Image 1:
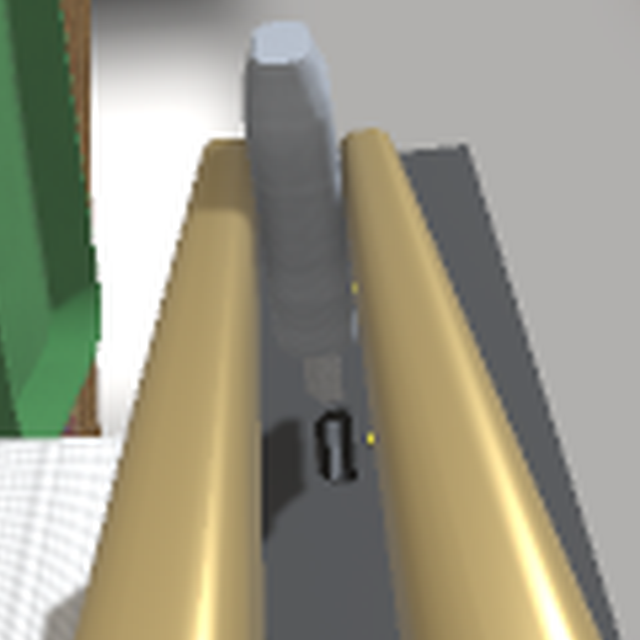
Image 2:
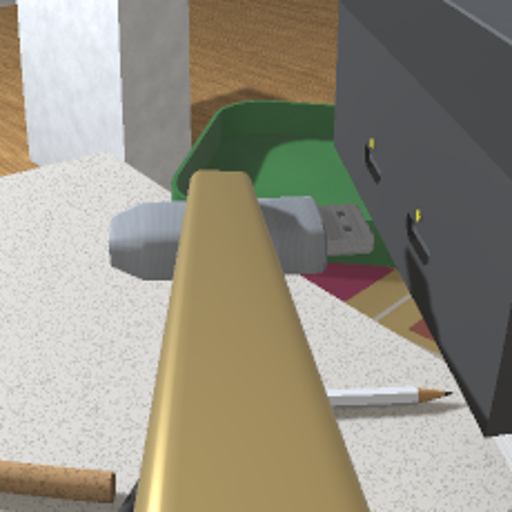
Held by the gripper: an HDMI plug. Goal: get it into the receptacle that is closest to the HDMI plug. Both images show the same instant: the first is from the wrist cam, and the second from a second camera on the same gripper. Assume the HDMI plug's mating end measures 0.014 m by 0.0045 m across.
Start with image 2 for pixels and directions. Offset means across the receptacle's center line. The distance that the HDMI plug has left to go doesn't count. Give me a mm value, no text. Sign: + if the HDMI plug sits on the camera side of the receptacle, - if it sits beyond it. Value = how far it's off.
-5.2
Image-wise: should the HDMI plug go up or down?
Down
